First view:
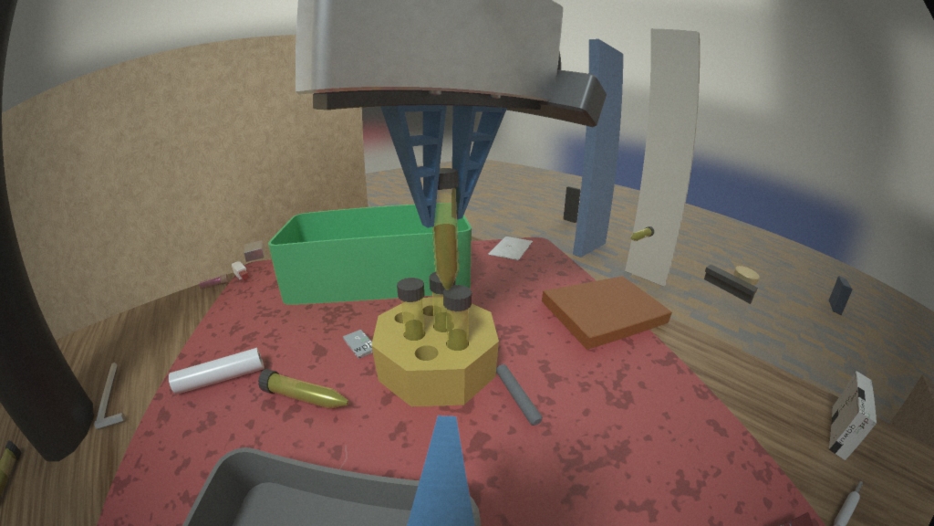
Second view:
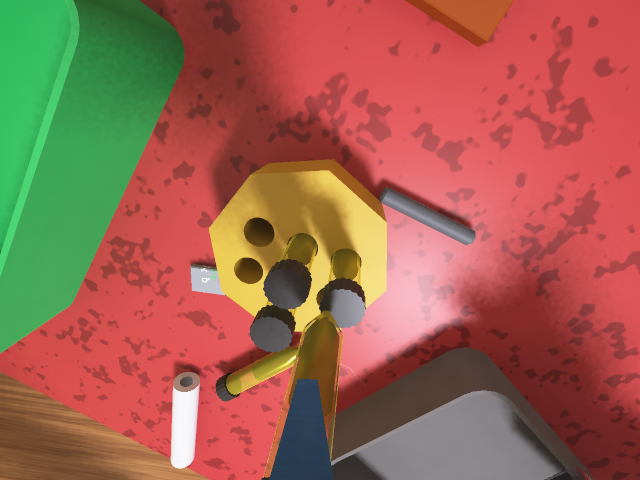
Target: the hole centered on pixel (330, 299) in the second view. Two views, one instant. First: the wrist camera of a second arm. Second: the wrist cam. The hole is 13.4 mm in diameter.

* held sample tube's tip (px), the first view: (448, 288)
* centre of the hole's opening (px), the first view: (426, 352)
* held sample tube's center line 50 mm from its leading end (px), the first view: (443, 197)
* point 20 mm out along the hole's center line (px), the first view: (424, 324)
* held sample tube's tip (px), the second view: (326, 314)
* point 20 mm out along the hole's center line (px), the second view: (327, 326)
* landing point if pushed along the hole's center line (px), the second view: (333, 266)
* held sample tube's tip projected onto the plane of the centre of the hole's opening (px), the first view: (449, 341)
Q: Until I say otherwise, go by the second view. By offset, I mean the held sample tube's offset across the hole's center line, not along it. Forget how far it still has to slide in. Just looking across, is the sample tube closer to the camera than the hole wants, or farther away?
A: closer
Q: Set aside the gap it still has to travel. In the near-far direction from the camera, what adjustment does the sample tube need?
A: Move it farther from the camera.
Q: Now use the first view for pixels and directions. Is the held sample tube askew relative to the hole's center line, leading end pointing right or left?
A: right
